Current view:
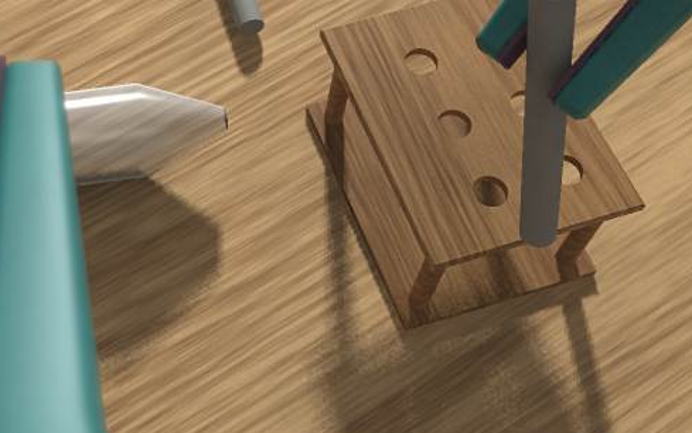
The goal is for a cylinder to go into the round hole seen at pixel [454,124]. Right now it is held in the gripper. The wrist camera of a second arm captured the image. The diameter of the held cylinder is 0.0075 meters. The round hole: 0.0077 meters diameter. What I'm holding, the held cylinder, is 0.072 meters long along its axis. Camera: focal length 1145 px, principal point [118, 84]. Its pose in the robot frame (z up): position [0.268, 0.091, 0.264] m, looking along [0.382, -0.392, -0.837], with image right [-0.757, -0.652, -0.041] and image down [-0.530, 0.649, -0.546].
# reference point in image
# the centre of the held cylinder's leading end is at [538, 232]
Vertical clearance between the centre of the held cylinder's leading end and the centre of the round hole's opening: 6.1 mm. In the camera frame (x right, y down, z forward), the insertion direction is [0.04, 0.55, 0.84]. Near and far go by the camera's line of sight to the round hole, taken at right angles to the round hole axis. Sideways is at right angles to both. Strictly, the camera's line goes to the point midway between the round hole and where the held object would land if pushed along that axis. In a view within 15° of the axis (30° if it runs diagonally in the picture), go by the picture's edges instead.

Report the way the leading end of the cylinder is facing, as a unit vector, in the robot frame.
[-0.25, 0.00, -0.97]

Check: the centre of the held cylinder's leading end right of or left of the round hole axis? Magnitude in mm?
25.5 mm right

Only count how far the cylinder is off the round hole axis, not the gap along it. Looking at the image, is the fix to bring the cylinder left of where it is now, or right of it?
The fix is to bring it left.

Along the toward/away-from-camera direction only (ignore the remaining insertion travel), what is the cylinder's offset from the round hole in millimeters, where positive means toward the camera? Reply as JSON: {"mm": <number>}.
{"mm": 20.2}

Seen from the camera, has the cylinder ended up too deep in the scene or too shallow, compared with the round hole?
Too shallow

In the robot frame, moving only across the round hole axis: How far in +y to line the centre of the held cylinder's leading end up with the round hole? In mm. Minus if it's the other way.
-15.8

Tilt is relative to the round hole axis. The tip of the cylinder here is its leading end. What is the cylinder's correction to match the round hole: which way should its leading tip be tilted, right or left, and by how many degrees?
Left, 14.1 degrees

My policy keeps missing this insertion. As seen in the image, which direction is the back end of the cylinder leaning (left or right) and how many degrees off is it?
Left, 14.1 degrees

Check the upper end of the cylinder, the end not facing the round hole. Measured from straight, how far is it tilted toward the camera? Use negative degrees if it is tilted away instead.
-2.4°

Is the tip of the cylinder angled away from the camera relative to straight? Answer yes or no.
no

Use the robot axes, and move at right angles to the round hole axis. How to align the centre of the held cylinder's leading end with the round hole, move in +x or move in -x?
+x
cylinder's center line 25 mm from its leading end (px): [542, 159]
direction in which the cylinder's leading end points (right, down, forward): [0.23, 0.66, 0.72]
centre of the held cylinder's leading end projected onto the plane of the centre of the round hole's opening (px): [530, 245]
